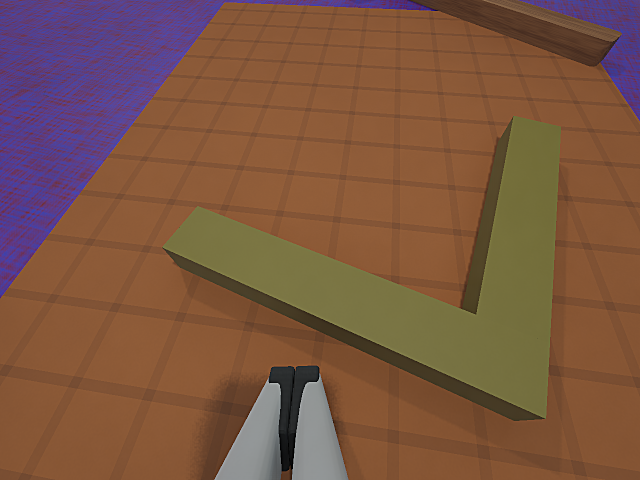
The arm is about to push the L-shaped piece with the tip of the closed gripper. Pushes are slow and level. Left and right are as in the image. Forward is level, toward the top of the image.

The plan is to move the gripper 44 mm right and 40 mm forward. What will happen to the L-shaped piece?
It slides along with almost no turn.

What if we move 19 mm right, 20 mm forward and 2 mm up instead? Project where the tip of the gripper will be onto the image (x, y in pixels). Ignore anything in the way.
(349, 322)
